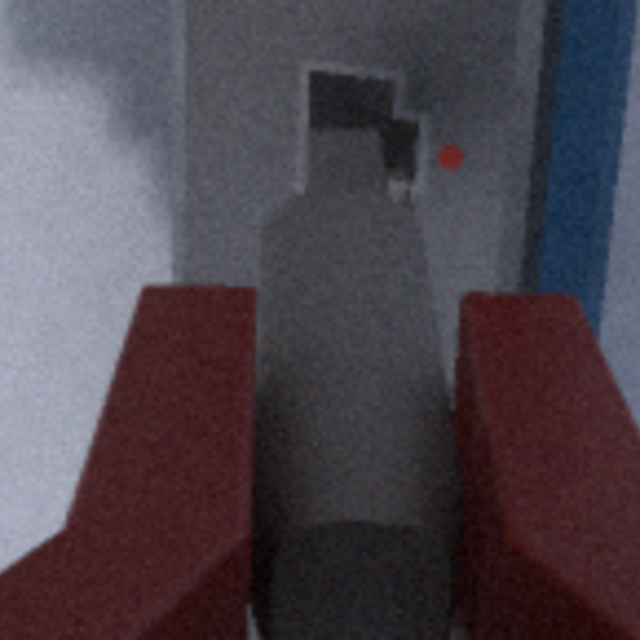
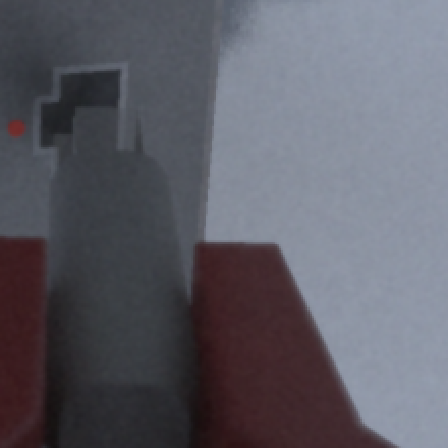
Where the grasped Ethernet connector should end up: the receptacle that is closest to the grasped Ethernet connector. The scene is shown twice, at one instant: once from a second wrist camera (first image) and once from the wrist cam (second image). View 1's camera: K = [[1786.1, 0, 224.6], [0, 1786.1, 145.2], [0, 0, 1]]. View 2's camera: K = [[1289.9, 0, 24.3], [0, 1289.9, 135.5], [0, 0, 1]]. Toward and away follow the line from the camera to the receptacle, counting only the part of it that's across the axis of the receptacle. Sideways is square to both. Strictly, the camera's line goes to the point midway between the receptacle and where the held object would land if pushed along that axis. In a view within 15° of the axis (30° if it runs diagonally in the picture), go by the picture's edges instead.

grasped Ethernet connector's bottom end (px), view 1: (334, 196)
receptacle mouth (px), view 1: (349, 142)
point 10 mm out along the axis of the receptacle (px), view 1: (318, 192)
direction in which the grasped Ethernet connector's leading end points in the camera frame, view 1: [0.03, -0.41, 0.91]
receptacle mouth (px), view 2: (88, 121)
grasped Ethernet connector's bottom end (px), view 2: (104, 155)
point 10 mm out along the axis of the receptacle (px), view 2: (115, 157)
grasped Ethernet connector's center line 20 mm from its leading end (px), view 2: (109, 247)
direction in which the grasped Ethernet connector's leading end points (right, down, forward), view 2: [0.03, -0.41, 0.91]
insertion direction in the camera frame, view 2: [-0.25, -0.40, 0.88]
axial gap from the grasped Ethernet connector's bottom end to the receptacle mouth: 9.7 mm
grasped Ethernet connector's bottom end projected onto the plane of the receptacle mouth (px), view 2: (78, 120)
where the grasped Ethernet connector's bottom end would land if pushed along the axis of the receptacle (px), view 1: (363, 147)
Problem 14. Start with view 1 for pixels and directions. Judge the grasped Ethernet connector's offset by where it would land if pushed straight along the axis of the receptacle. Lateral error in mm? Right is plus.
1.2 mm
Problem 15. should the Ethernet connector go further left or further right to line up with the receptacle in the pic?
further left
